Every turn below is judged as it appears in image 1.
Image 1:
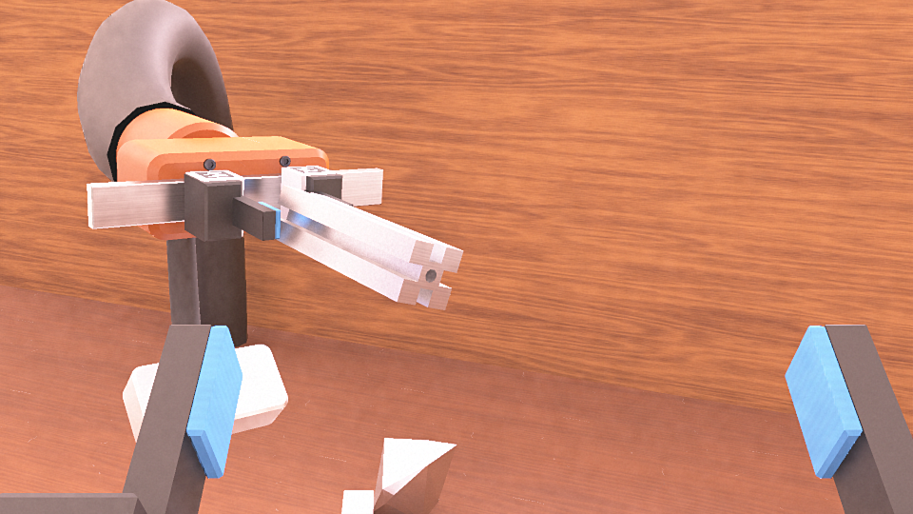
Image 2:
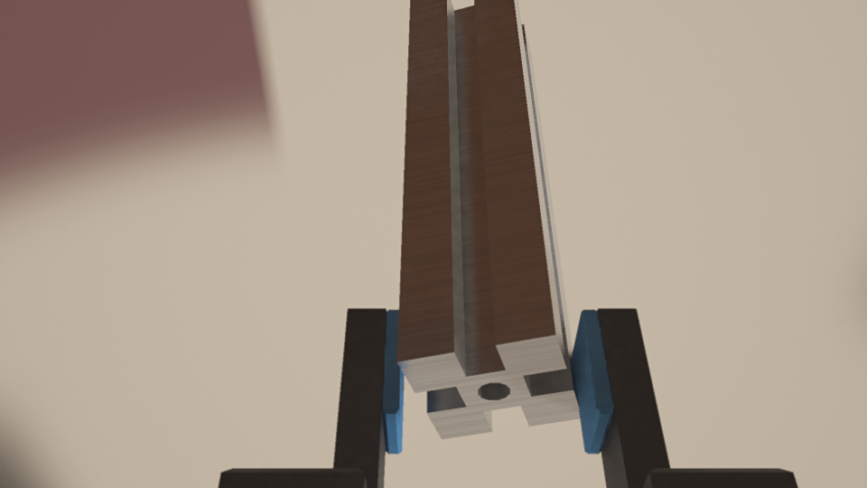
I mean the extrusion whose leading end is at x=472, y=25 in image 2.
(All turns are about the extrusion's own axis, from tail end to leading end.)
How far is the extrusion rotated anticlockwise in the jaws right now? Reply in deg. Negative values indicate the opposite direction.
-16.6
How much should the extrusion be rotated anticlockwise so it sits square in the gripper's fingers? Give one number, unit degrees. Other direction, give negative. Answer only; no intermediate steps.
+16.6
